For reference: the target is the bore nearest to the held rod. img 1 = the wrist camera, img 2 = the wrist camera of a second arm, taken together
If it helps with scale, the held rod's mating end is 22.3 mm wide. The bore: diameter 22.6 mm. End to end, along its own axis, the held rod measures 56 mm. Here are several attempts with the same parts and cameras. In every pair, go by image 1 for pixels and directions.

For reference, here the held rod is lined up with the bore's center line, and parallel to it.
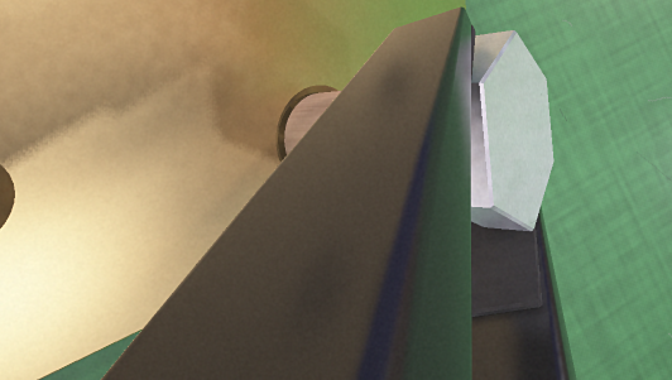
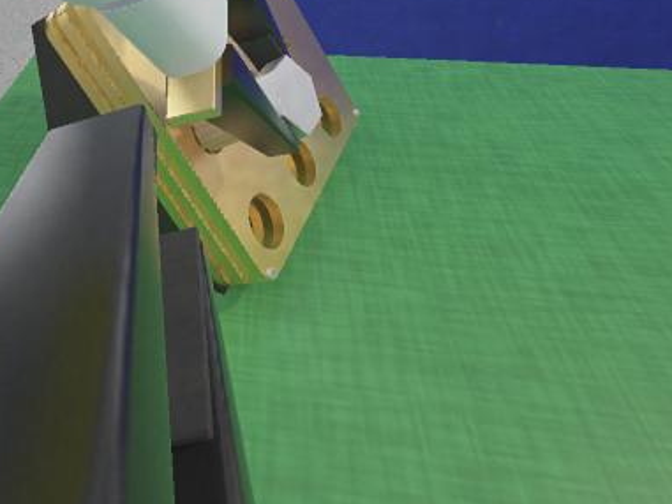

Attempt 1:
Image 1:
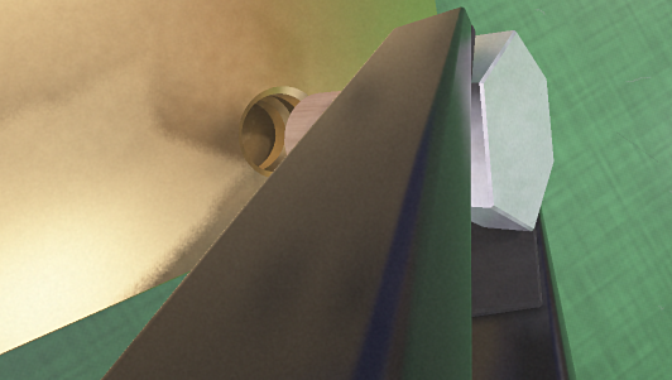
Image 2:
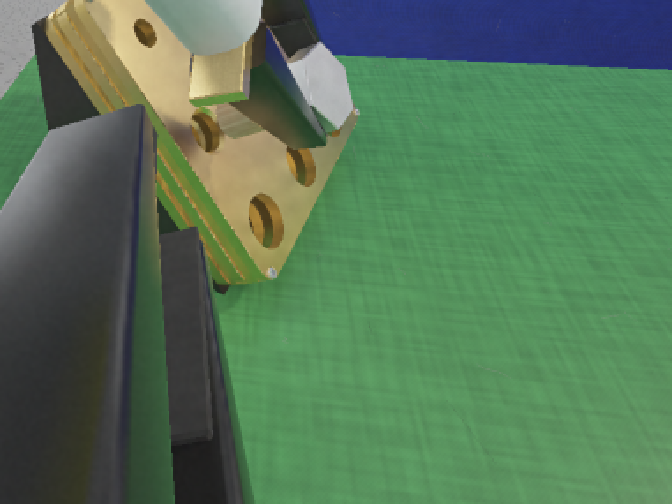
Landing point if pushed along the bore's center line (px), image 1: x=278, y=139
